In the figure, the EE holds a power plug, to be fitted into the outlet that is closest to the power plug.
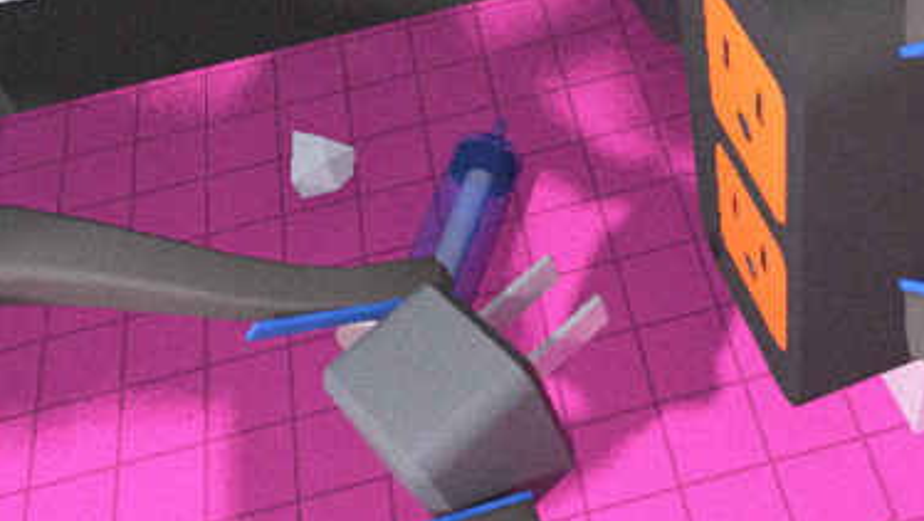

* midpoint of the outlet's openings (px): (749, 248)
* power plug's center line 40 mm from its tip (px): (403, 466)
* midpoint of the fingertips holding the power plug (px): (488, 394)
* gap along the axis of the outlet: 33 mm
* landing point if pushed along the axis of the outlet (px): (760, 237)
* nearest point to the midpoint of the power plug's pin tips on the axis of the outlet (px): (584, 309)
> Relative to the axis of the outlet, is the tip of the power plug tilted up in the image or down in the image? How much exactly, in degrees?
up, 21 deg
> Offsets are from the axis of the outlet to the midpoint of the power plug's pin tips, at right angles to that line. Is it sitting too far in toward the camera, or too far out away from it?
Too far in toward the camera
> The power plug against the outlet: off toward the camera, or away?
toward the camera
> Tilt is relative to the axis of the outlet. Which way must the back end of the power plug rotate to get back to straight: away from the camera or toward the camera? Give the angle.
Away from the camera, 12°
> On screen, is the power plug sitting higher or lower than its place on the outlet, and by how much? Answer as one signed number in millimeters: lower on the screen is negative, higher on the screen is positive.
+1 mm
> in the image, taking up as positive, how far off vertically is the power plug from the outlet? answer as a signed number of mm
+1 mm
